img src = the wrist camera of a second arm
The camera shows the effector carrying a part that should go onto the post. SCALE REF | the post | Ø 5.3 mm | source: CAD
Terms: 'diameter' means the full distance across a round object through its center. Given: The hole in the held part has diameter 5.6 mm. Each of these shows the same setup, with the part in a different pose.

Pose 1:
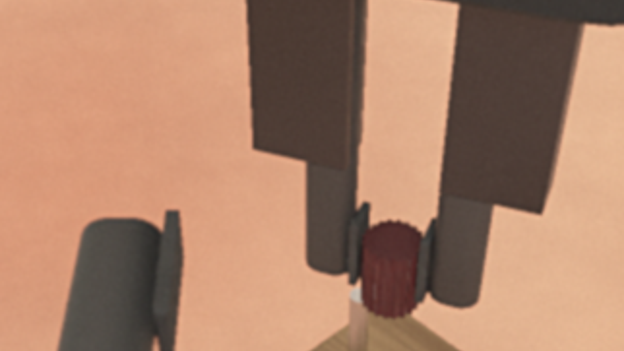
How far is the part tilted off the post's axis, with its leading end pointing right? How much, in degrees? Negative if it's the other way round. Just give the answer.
0
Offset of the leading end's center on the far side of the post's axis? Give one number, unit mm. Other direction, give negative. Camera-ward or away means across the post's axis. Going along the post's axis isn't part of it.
-3.4
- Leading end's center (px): (390, 297)
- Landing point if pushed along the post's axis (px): (389, 306)
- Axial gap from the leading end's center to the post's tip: 3.0 mm

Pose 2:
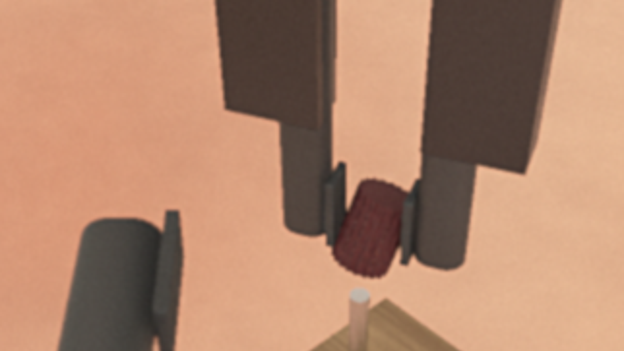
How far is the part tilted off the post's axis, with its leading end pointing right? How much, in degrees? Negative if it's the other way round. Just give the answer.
-19
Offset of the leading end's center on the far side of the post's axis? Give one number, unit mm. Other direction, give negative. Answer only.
-1.2
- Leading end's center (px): (359, 261)
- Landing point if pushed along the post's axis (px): (358, 297)
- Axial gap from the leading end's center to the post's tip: 12.8 mm

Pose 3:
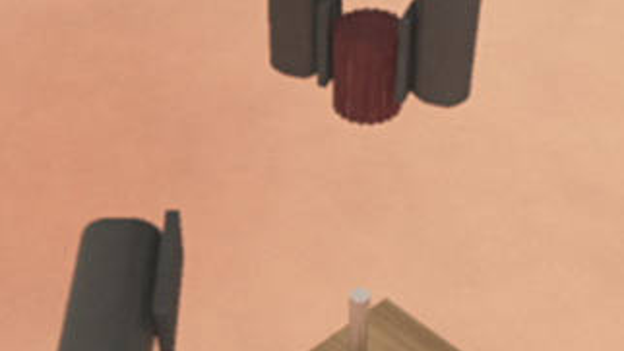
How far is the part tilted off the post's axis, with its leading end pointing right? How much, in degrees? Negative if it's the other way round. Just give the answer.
0
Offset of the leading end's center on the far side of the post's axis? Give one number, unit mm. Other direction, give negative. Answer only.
0.0
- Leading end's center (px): (366, 105)
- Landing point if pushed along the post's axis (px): (359, 294)
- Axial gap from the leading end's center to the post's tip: 57.9 mm

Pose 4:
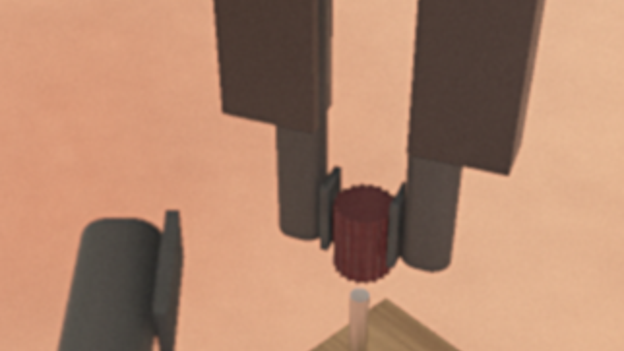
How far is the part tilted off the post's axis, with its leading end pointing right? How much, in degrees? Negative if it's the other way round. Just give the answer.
0
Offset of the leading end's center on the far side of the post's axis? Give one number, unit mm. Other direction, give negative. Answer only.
1.5
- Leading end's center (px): (362, 263)
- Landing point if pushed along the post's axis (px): (361, 290)
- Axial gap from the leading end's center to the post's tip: 9.6 mm

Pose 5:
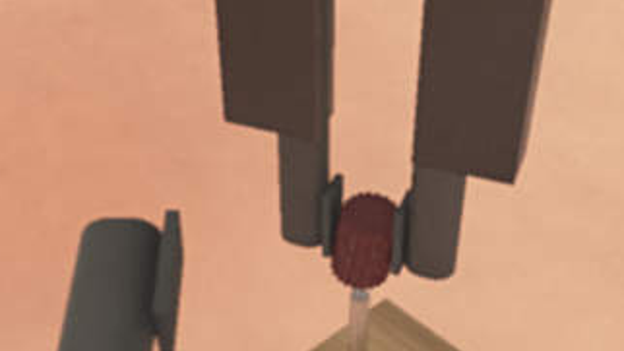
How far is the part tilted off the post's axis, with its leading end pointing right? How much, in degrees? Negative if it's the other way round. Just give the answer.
-8
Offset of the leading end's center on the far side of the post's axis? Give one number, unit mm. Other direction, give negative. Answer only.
1.5
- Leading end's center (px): (359, 268)
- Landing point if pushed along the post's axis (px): (358, 290)
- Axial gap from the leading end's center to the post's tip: 8.0 mm
